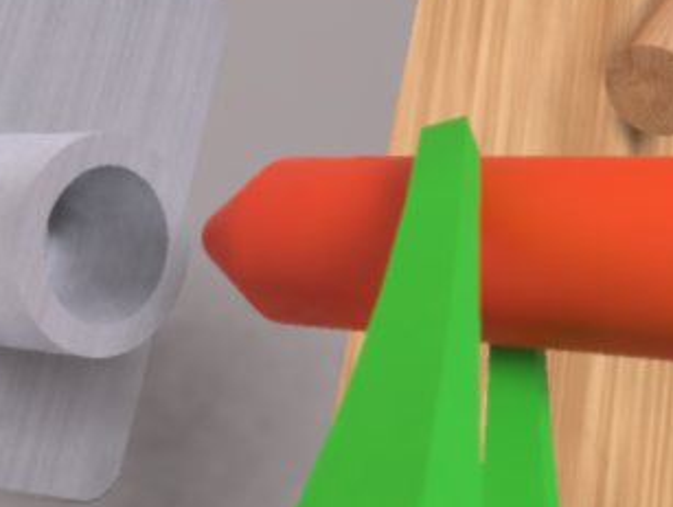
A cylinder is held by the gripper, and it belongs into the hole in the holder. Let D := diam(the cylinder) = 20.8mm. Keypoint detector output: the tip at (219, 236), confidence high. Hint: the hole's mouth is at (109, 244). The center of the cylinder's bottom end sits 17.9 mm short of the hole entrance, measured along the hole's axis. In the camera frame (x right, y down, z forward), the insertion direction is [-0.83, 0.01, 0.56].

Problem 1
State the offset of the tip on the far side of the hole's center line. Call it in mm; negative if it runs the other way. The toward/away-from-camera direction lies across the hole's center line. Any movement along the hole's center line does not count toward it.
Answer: 2.7

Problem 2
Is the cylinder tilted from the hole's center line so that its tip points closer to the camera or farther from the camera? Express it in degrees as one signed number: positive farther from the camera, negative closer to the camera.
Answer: 0

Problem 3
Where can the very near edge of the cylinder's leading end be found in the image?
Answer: (202, 235)

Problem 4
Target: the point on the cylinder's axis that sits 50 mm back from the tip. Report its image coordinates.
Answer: (556, 252)

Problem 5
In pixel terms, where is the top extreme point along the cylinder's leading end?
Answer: (221, 212)

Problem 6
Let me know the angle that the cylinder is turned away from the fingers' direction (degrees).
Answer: 63°

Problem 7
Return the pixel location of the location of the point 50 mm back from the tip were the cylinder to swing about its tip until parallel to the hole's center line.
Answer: (556, 252)

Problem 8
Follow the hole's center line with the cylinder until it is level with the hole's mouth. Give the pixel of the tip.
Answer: (125, 232)

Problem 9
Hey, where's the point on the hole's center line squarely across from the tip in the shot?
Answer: (203, 250)
